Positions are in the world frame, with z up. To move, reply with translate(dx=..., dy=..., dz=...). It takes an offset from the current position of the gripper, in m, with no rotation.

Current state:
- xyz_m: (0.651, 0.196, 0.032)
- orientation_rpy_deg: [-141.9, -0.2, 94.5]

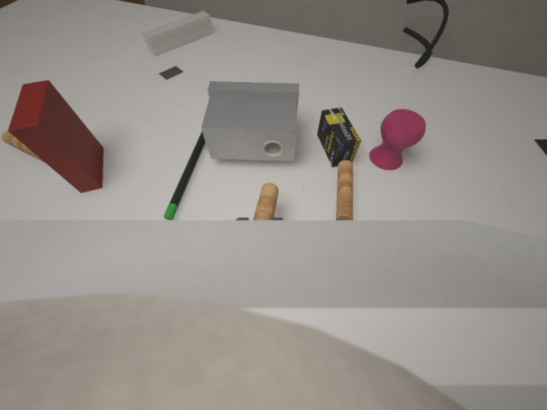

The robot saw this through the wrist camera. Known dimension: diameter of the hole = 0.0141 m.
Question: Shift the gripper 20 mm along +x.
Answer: translate(dx=0.020, dy=0.000, dz=0.000)
